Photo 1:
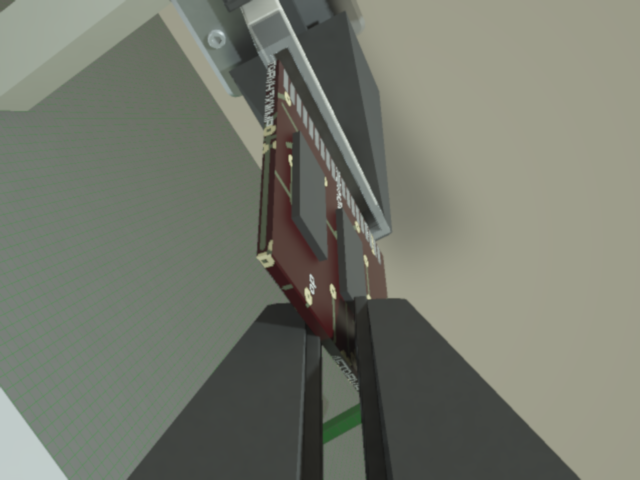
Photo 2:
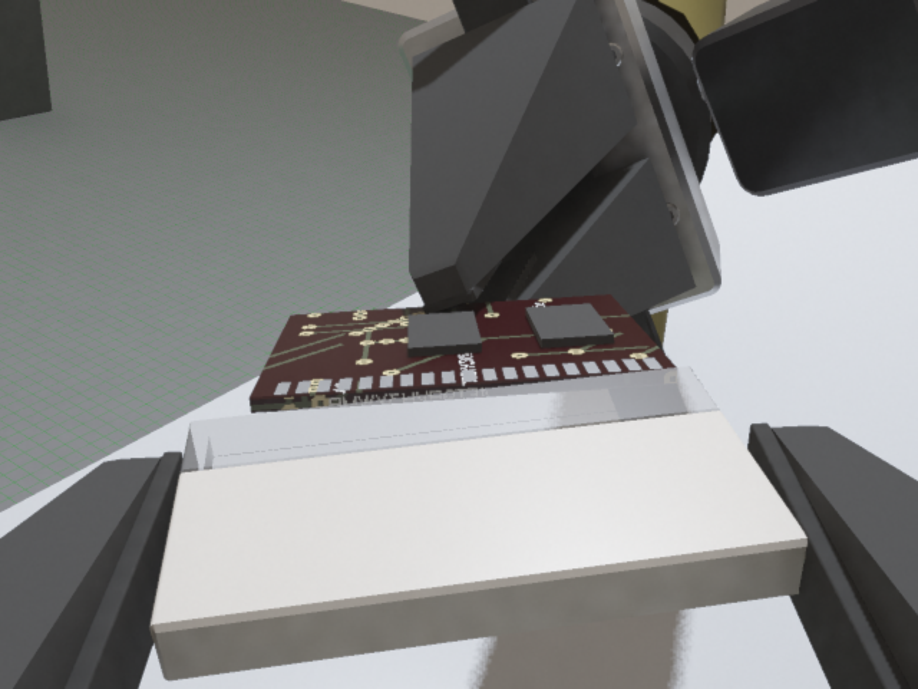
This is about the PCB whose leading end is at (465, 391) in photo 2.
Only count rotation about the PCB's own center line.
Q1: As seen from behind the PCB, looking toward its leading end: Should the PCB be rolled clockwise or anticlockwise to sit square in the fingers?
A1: clockwise
